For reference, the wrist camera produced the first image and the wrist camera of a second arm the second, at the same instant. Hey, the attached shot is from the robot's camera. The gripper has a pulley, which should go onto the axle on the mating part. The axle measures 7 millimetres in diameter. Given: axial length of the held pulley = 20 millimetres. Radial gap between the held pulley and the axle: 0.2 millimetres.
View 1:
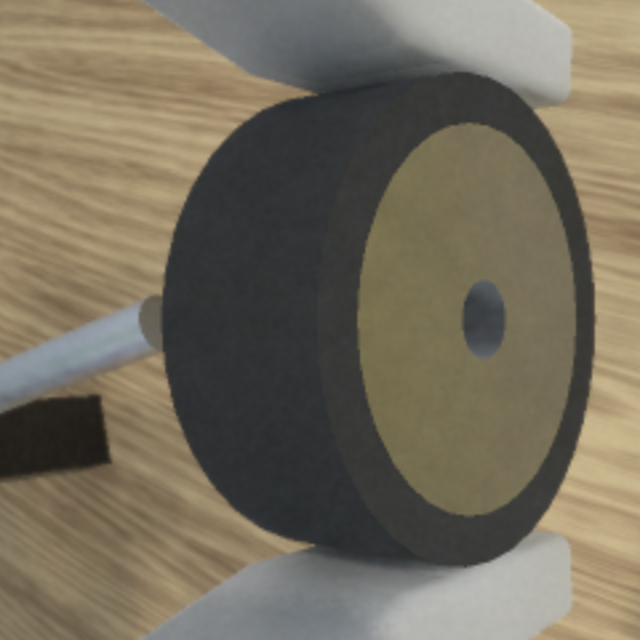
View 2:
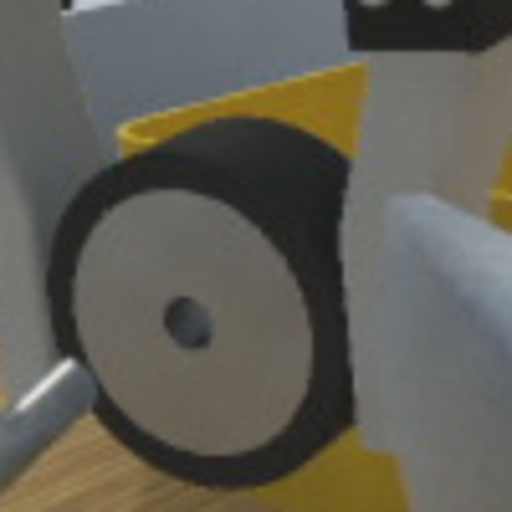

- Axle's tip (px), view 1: [160, 323]
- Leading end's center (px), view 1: [328, 319]
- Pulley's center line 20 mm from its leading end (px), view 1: [482, 319]
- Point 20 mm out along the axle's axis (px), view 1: [268, 281]
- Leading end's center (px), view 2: [188, 324]
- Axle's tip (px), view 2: [69, 388]
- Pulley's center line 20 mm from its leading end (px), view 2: [262, 278]
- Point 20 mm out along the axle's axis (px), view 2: [126, 336]
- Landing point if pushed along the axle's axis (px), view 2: [115, 395]
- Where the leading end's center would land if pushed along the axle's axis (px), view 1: [171, 370]
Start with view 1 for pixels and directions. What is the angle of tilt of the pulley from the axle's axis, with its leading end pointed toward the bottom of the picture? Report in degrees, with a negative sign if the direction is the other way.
-12
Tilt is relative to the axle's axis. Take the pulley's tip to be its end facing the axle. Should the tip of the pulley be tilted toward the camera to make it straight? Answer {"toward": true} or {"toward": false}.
{"toward": true}
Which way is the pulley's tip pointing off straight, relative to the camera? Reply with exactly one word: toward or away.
away
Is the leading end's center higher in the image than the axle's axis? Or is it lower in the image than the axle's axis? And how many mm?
Lower, 5.9 mm
